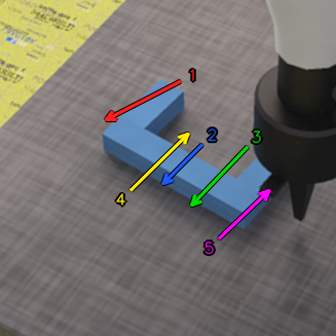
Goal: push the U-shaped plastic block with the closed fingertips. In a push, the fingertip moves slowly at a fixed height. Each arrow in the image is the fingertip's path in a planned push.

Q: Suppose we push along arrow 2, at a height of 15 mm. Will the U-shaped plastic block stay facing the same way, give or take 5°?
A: Yes.
